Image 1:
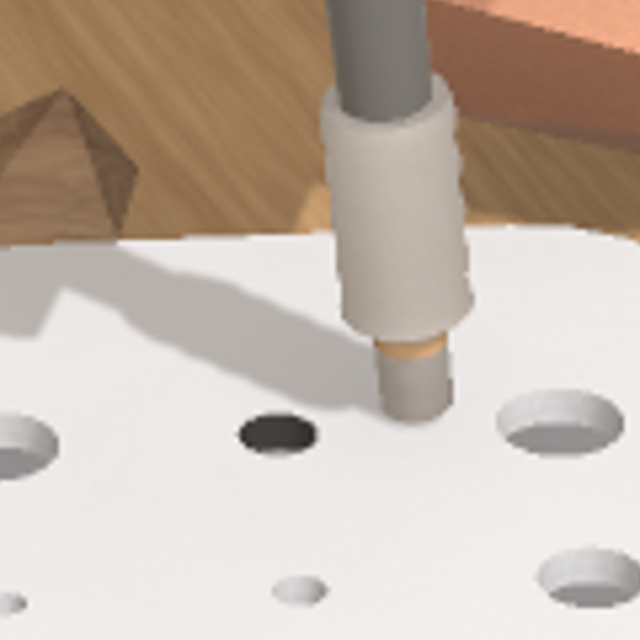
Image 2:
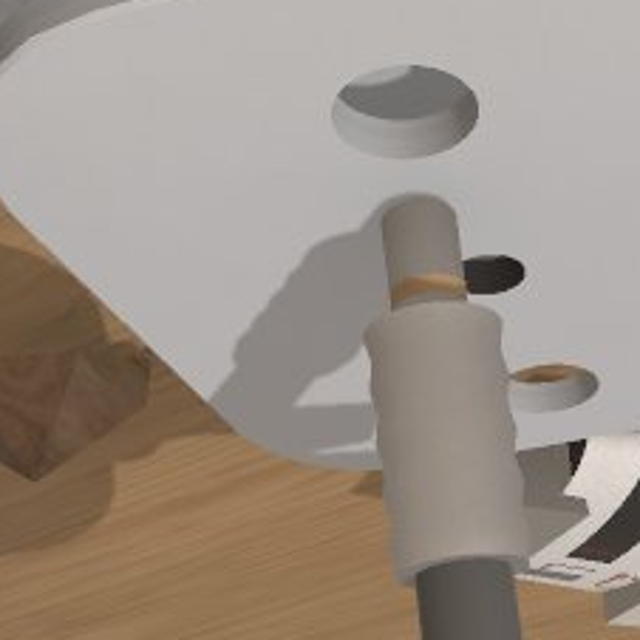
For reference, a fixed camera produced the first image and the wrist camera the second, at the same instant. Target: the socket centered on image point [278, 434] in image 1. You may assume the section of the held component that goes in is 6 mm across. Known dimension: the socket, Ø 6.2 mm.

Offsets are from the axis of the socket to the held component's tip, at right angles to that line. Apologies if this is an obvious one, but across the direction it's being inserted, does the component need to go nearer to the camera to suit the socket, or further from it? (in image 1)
nearer
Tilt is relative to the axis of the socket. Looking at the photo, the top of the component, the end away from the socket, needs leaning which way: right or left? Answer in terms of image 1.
right
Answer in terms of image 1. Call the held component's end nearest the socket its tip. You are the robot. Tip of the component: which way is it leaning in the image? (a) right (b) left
a
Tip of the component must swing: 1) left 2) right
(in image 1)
1
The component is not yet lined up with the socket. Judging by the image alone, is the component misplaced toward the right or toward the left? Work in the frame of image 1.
Toward the right
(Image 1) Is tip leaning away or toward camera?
away
